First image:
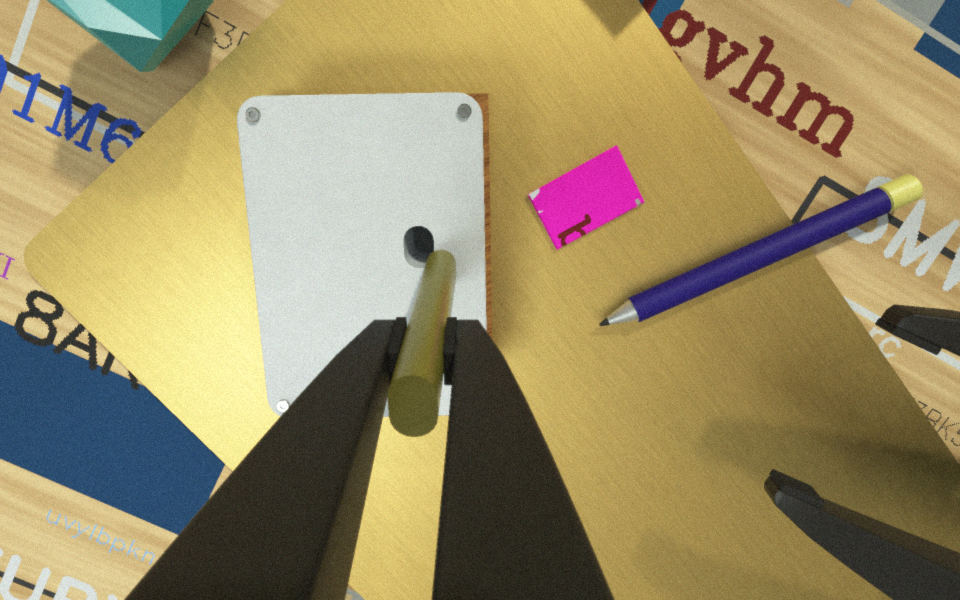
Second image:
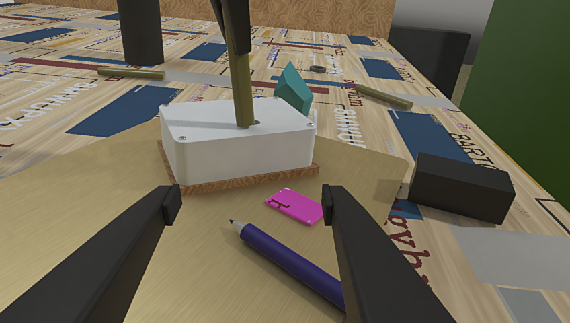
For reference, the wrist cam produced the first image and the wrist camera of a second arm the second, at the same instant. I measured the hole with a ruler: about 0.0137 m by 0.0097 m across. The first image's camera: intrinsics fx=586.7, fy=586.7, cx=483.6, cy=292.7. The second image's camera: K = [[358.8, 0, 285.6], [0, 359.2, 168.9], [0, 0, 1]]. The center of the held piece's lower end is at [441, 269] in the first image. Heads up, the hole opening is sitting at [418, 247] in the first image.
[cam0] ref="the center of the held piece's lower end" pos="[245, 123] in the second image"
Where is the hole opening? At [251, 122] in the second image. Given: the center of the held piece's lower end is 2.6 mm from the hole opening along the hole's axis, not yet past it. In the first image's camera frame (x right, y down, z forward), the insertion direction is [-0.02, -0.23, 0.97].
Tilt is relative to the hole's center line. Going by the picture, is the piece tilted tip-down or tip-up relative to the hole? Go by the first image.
tip-up
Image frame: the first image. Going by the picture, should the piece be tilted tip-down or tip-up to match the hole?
tip-down
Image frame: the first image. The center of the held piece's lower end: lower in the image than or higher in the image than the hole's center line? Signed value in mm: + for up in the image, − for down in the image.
-7
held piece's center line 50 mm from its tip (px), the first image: [427, 336]
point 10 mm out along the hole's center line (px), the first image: [415, 252]
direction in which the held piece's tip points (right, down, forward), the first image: [0.00, -0.35, 0.94]
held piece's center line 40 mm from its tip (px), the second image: [239, 67]
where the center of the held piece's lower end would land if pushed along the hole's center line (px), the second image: [245, 127]
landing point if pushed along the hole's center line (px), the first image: [441, 268]
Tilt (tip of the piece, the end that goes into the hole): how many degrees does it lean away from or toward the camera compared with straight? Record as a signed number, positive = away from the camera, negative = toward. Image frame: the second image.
2°
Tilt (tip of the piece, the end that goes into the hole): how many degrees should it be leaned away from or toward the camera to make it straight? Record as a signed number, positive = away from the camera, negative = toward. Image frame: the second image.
-2°
